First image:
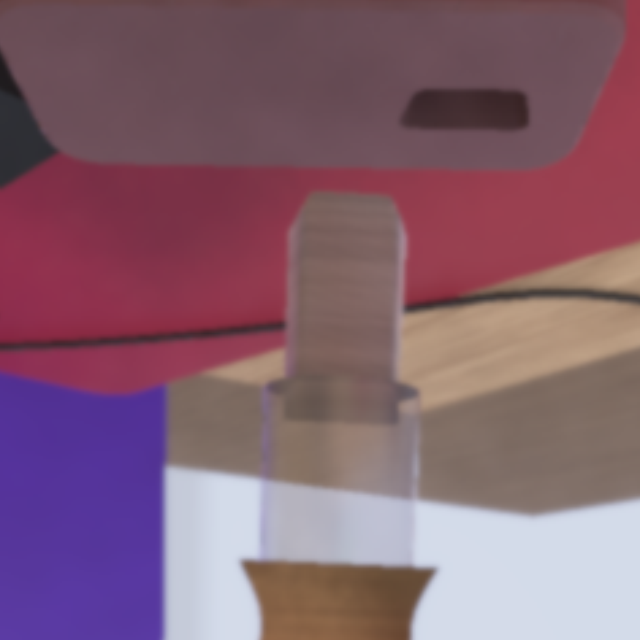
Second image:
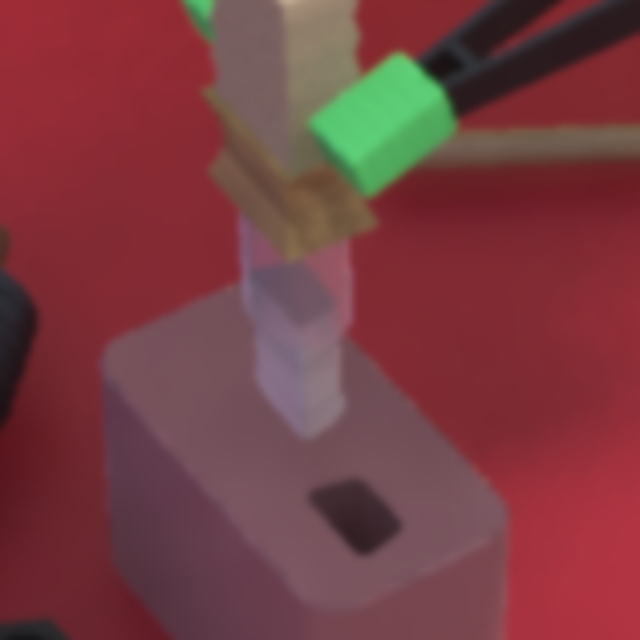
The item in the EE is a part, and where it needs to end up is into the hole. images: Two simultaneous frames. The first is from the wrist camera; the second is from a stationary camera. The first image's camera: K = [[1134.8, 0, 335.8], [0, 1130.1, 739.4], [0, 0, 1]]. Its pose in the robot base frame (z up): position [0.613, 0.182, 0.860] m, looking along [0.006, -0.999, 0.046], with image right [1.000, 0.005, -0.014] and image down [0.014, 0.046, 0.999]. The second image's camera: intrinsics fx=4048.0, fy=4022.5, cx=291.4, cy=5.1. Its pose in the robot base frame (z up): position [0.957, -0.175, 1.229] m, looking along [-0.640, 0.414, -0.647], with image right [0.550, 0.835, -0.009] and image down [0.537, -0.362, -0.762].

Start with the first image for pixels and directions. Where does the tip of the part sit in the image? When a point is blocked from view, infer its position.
(349, 204)
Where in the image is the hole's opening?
(466, 110)
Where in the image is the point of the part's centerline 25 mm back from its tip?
(341, 422)
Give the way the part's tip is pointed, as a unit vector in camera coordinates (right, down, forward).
[0.04, -1.00, -0.07]
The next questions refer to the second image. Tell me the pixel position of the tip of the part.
(303, 409)
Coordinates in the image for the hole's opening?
(357, 513)
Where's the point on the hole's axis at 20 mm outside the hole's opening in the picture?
(357, 418)
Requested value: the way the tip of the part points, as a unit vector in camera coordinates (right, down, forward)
[0.04, 0.77, 0.64]
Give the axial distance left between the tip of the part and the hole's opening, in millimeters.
10.6
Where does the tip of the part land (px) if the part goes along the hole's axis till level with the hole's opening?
(303, 459)
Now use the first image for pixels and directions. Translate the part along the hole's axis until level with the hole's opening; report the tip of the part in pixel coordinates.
(351, 110)
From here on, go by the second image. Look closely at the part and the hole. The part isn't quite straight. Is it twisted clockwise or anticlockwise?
clockwise
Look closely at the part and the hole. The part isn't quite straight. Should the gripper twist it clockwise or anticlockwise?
anticlockwise
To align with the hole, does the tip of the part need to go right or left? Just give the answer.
Right
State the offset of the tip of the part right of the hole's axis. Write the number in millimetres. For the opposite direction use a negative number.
-7.8
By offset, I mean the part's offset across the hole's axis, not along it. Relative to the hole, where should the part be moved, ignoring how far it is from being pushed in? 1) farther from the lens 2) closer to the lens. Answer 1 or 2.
2
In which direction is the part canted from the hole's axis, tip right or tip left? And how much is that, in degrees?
2 degrees right
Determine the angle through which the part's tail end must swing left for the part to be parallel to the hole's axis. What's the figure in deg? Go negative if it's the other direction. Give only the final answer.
-2
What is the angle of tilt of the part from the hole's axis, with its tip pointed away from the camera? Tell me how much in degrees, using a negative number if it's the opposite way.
0
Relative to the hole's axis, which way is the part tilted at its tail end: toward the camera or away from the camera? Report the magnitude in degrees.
0 degrees
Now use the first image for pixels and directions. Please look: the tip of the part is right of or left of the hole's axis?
Left
